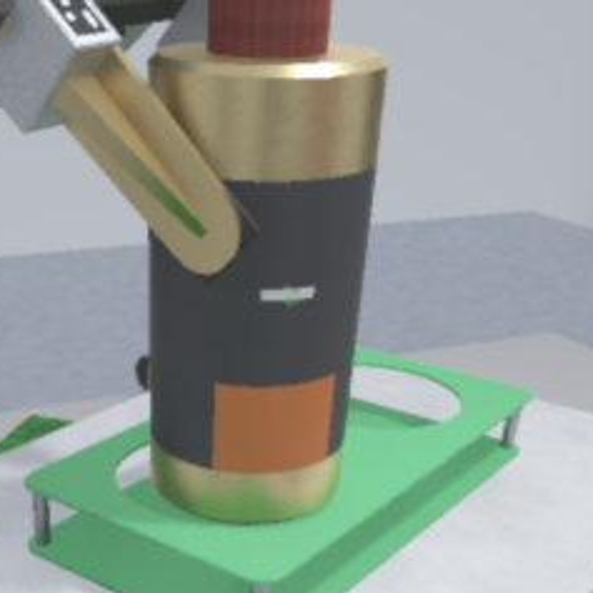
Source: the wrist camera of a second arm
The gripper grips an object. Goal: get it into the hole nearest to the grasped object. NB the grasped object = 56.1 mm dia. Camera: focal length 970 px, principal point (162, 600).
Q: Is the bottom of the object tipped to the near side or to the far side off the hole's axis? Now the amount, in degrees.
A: Far side, 2°
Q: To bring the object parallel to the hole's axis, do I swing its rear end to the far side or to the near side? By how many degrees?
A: Far side, 2°
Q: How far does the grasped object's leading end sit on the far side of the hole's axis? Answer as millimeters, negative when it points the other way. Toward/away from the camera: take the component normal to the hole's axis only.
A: -5.9
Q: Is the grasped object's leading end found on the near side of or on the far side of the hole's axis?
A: Near side
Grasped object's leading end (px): (243, 480)
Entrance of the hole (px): (223, 474)
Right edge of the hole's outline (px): (332, 480)
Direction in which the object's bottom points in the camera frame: [0.00, 0.82, 0.57]
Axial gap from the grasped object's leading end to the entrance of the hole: 1.1 mm
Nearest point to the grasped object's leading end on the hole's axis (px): (223, 470)
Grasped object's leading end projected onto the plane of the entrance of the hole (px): (243, 483)
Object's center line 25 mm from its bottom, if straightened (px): (249, 401)
